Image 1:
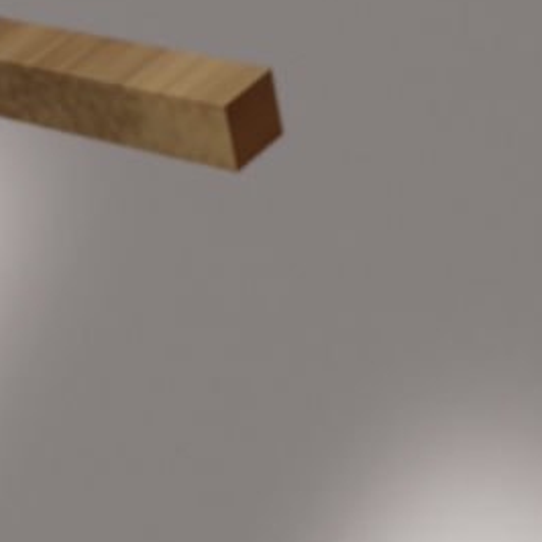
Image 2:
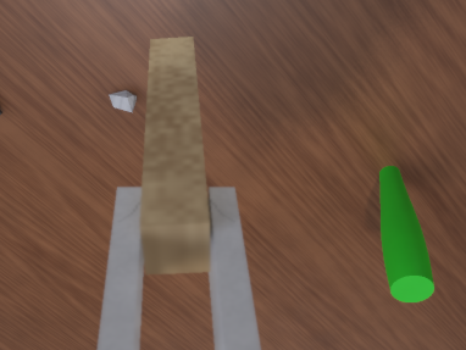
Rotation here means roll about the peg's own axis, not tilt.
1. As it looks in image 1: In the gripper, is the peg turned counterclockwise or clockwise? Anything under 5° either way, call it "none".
none
